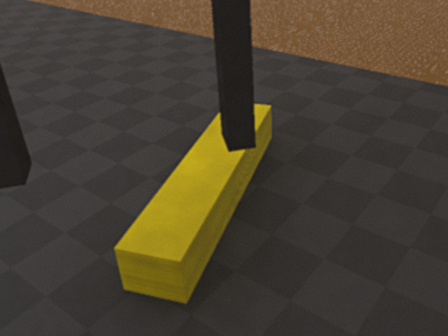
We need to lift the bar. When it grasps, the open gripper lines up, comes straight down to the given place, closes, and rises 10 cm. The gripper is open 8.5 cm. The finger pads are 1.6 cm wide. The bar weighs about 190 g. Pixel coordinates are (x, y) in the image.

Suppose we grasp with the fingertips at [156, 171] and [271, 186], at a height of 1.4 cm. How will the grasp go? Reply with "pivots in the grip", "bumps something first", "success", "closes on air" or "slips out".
success
